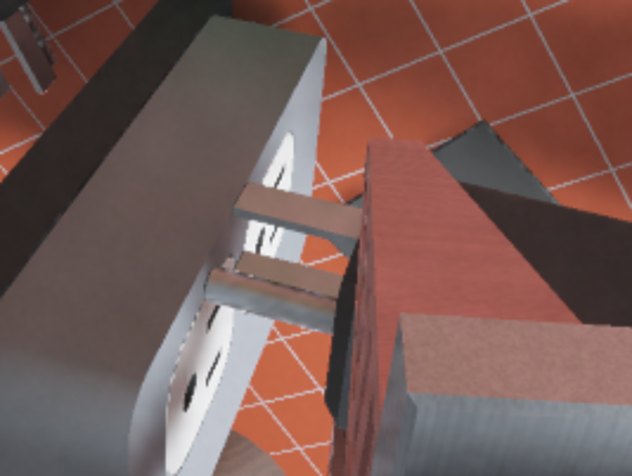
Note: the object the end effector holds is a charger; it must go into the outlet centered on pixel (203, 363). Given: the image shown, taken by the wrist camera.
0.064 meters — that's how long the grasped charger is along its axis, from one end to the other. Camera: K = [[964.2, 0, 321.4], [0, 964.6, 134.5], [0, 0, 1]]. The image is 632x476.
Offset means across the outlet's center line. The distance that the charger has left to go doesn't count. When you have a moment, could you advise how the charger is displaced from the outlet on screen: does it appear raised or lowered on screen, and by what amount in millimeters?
Raised, 15.7 mm
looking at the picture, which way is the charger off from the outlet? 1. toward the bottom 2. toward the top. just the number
2
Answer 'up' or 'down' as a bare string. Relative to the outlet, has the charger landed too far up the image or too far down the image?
up
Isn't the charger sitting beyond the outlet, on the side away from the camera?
No
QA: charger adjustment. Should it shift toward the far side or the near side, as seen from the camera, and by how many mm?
Far side, 19.0 mm
